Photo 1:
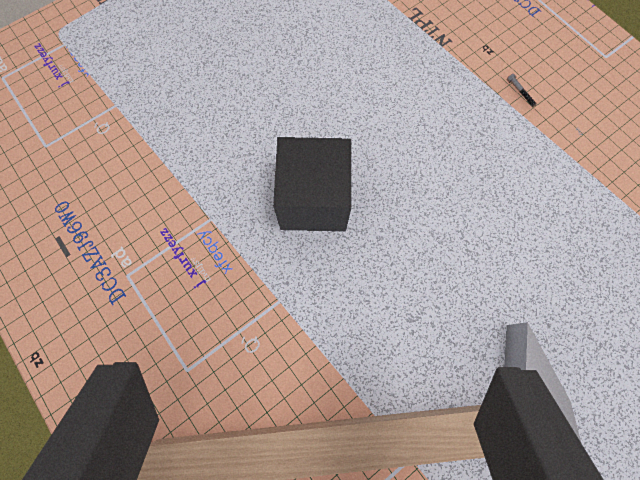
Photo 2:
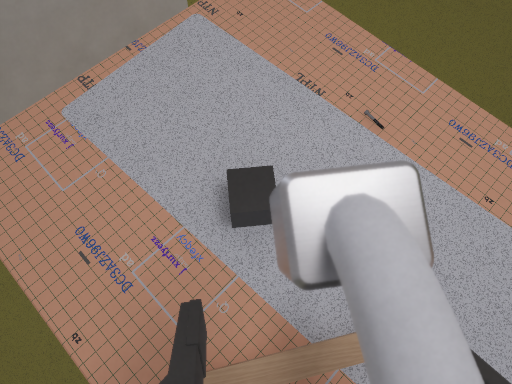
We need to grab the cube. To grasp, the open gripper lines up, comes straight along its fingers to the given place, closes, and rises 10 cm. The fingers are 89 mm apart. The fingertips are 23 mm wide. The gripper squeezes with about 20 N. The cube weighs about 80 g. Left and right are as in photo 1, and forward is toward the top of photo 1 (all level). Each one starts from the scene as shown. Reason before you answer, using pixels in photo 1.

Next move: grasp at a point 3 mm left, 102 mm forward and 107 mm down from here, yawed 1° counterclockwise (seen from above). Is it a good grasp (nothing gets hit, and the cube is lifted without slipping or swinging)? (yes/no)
Open fingertips: (240, 197) and (385, 196)
Their height above the table: 31 mm
Way in: clear.
The fingers overlap it by 18 mm from their tips.
Width at the pads: 44 mm
Once gripped, the pads press on it head-on.
Weight: about 80 g
Center of mass: (313, 187)
The pads can hold that.
Answer: yes

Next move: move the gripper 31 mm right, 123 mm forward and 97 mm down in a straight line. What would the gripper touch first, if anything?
Path of the gripper's tip: (316, 394) to (368, 157)
Height above the table: 138 mm to 41 mm
After 139 mm, a finger hits the cube at (285, 192).
Answer: The cube

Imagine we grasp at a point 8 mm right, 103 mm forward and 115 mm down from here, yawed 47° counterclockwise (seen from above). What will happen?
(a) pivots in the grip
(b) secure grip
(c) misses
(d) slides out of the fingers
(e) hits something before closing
Open fingertips: (279, 249) and (376, 155)
Their height above the table: 22 mm
Way in: clear.
The fingers overlap it by 27 mm from their tips.
They meet a corner or a slope.
That's too steep for friction to hold.
Answer: d

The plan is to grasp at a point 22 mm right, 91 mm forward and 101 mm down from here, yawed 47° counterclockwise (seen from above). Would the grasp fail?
Open fingertips: (301, 263) and (404, 161)
Their height above the table: 37 mm
Way in: clear.
The fingers overlap it by 4 mm from their tips.
They meet a corner or a slope.
That's too steep for friction to hold.
Answer: Yes.
